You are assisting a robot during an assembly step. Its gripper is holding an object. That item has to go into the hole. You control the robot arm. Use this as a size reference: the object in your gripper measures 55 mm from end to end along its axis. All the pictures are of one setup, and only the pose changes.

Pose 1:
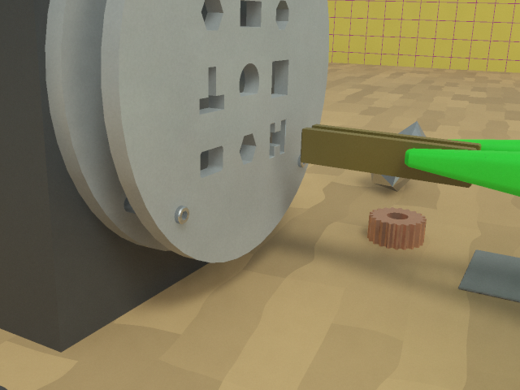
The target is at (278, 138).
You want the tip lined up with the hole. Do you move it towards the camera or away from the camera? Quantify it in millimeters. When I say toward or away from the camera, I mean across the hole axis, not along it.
0 mm

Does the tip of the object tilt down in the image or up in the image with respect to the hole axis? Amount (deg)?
0.0°

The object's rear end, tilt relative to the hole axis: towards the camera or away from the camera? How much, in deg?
0.0°
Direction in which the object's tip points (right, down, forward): [-0.88, -0.16, 0.45]

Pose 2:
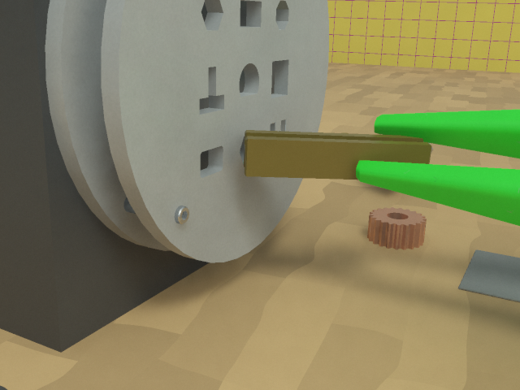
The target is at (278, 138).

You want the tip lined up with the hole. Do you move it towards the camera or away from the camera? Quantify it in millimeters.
Away, 30 mm

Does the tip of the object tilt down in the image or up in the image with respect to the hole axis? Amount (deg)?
Down, 6.2°

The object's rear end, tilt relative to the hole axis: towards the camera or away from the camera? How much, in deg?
Away, 31.8°
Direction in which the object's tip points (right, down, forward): [-1.00, -0.03, -0.08]
